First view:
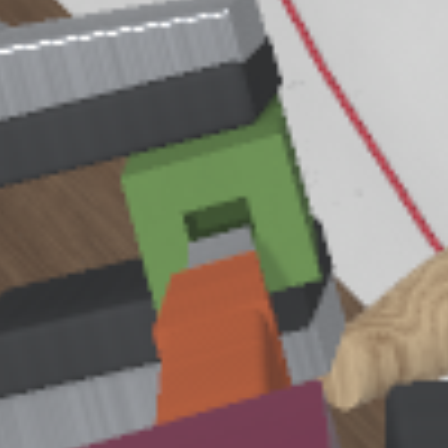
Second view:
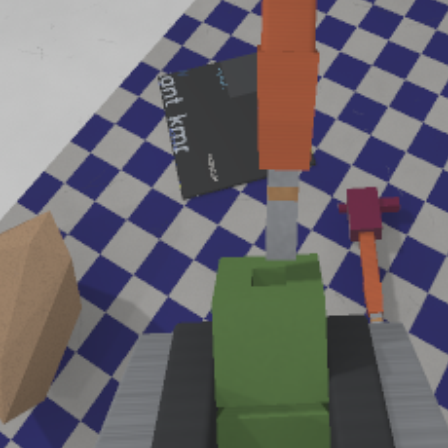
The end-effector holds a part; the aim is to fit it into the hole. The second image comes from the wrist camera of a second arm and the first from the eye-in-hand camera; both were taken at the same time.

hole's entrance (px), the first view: [220, 228]
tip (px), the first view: [224, 253]
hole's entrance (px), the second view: [268, 276]
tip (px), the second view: [280, 252]
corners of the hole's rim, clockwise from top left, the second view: [252, 268], [285, 267], [286, 285], [251, 286]
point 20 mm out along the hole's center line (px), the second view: [261, 93]
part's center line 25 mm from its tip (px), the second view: [288, 21]
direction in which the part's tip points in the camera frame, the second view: [-0.03, 1.00, 0.08]
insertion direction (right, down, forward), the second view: [0.04, 1.00, 0.08]
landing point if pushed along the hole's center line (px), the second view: [281, 276]
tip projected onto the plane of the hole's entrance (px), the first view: [224, 245]
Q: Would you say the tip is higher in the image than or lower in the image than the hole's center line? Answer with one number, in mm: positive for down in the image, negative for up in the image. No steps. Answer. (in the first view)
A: 1.3
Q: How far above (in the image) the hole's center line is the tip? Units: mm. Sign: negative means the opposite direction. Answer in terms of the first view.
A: -1.3
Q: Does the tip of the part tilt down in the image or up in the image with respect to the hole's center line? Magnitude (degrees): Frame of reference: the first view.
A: up, 4°
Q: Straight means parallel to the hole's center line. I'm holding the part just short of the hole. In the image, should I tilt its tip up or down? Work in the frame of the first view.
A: Down
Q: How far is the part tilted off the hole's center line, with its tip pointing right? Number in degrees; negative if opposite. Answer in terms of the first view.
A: -1
